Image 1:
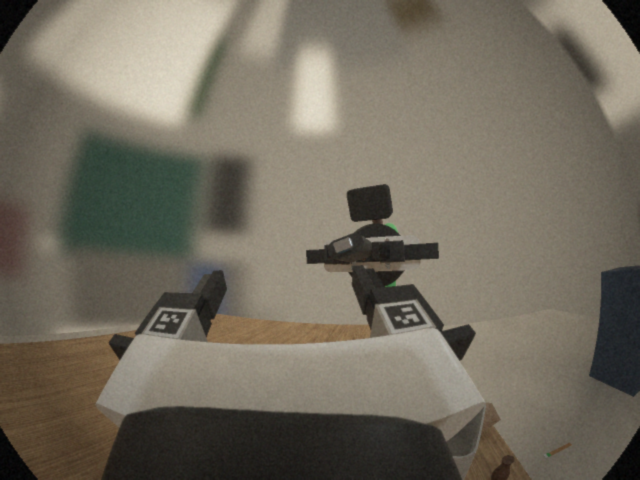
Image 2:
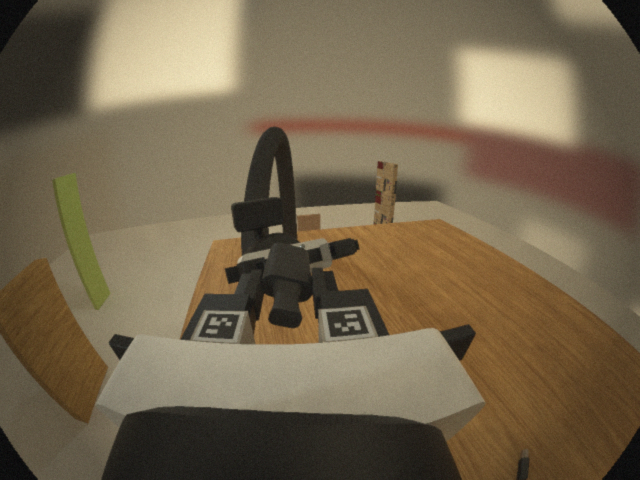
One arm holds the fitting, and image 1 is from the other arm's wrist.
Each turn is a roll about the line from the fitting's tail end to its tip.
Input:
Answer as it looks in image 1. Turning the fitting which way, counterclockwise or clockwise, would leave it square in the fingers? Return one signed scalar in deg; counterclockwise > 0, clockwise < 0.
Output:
-17.4

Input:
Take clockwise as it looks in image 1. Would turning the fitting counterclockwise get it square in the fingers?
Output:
no

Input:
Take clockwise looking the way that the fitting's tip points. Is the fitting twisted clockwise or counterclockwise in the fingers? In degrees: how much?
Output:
clockwise, 17.4°

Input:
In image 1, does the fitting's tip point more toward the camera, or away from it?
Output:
toward
